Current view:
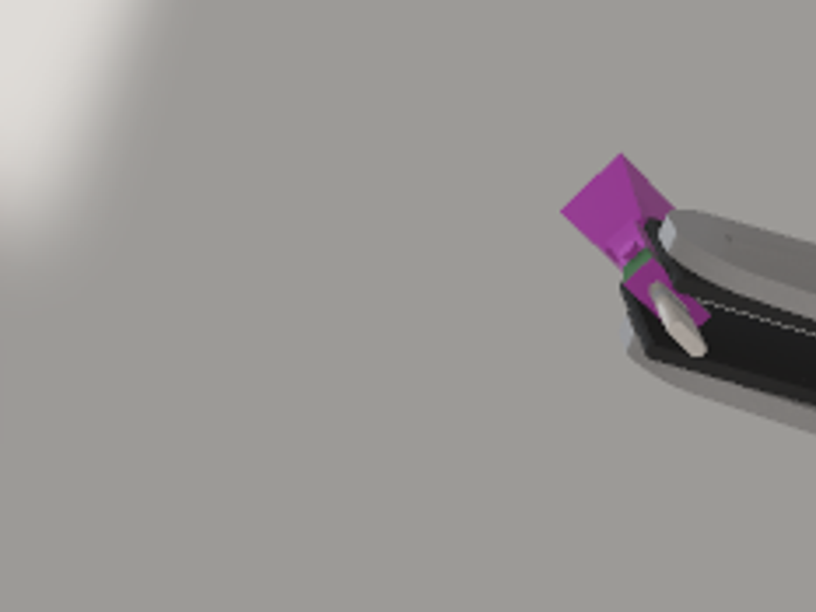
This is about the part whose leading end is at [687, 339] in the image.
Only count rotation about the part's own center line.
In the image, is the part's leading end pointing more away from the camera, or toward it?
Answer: toward
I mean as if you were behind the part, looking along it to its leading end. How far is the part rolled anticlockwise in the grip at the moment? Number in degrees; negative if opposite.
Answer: +26
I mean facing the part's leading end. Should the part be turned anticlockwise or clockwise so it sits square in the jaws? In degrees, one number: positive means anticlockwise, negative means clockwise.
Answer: +26
